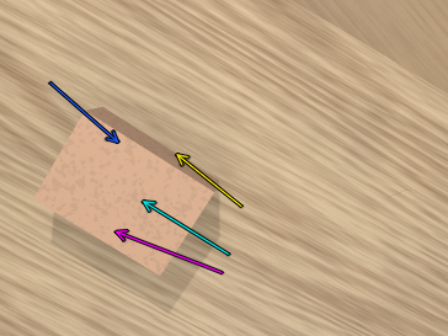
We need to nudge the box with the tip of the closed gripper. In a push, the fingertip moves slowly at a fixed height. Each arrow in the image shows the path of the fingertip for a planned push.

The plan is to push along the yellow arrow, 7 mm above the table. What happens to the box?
It slides, and turns counterclockwise by about 40° (seen from above).
